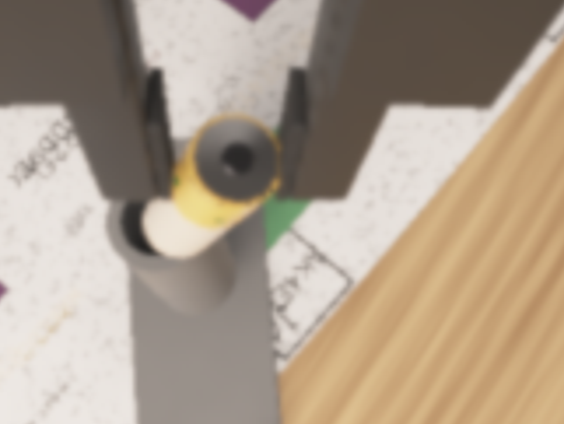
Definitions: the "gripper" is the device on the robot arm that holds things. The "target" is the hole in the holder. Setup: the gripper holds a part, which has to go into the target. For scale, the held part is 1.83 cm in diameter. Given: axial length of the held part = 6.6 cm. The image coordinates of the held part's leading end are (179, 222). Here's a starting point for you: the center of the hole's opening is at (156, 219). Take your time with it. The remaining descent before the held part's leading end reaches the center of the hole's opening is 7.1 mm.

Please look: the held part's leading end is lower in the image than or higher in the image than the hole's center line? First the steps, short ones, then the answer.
Tip at (179, 222), hole at (156, 219)
Gap along the axis ≈ 7.1 mm
Pushed straight in, it lands at (183, 229)
Its miss has a component of 10.7 px down in the image
Scale that way ≈ 3.64 px/mm
Offset = 10.7 / 3.64 = 2.9 mm
Final answer: Lower
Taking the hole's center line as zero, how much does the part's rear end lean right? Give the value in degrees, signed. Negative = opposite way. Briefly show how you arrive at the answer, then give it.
Tip at (179, 222)
50 mm back along its center line: (219, 177)
If it were straight, that would be at (138, 157)
The difference has a component of 79.6 px right
At about 4.88 px/mm, that's 79.6 / 4.88 = 16.3 mm
Its rear end leans asin(16.3 / 50) = 19° that way, so its tip points left
Final answer: +19
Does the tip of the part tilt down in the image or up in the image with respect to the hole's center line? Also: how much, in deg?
Up, 5°
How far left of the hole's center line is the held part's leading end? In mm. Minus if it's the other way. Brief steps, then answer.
Tip at (179, 222), hole at (156, 219)
Gap along the axis ≈ 7.1 mm
Pushed straight in, it lands at (183, 229)
Its miss has a component of 27.8 px right
Scale that way ≈ 3.71 px/mm
Offset = 27.8 / 3.71 = 7.5 mm
Final answer: -7.5
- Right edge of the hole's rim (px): (193, 218)
